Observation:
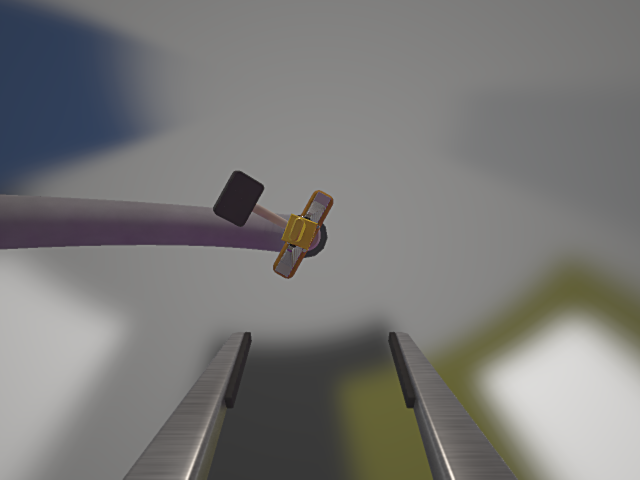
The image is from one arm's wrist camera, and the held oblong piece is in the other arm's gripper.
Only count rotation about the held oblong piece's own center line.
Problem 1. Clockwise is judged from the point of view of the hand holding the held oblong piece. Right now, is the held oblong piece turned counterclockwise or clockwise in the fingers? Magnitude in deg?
Clockwise, 8 degrees
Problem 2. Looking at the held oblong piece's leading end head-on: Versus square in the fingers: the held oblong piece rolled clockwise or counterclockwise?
Counterclockwise
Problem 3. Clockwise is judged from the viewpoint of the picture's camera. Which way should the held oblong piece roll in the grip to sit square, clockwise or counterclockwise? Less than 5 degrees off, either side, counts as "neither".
Clockwise
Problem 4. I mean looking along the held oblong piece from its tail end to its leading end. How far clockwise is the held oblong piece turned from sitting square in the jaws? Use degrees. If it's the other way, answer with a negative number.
8
